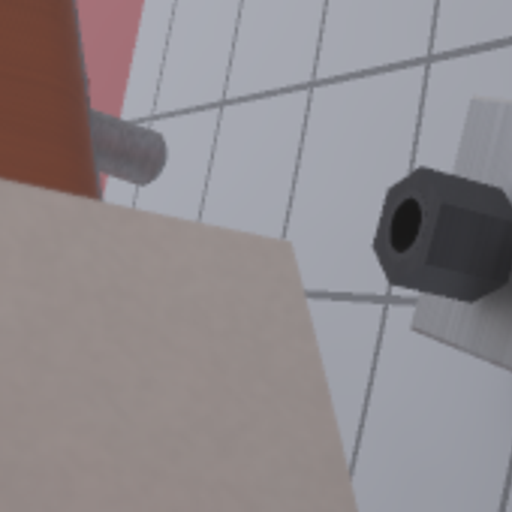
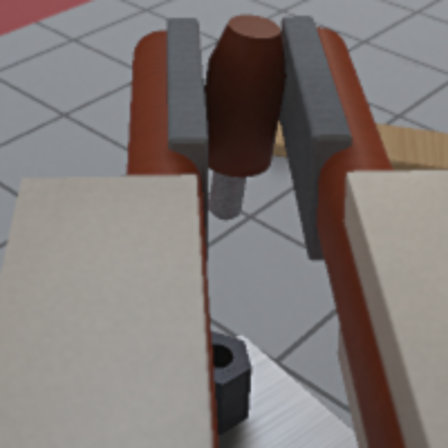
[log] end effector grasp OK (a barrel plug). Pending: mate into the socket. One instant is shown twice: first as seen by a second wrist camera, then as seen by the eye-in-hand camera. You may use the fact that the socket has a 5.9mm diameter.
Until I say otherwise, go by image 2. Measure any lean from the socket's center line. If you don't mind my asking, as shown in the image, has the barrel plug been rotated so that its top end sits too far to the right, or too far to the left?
Its top end sits 5° too far to the right.
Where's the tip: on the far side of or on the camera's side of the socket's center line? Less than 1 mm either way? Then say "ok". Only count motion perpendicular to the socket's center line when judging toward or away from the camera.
ok
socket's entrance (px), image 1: [405, 225]
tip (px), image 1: [157, 161]
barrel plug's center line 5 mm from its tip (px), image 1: [112, 146]
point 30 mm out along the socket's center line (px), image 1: [151, 159]
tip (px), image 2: [223, 213]
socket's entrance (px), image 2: [216, 356]
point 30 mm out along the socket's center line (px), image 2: [223, 209]
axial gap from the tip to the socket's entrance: 29.4 mm
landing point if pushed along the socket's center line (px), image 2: [216, 356]
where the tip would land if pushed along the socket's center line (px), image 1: [405, 225]
